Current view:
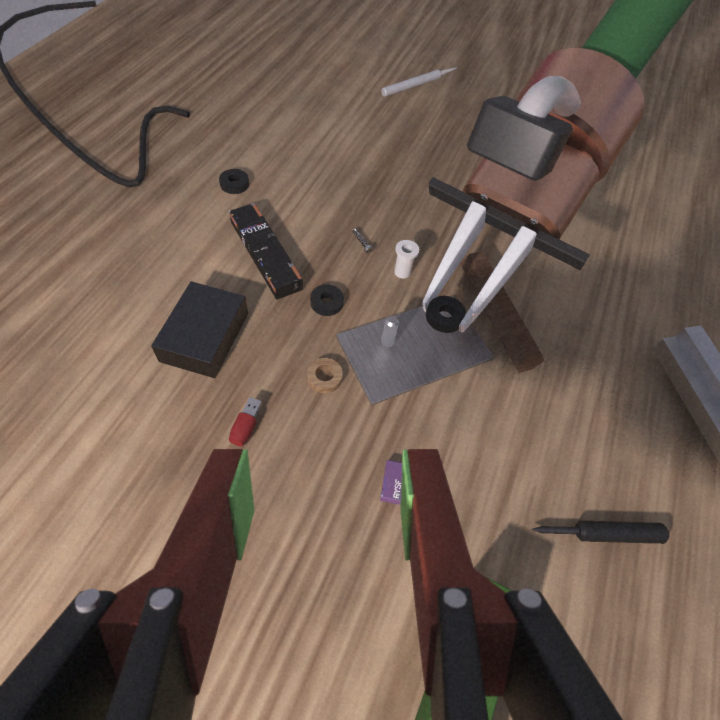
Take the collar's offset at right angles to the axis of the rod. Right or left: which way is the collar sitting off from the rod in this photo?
right
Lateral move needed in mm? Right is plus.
-31.8 mm
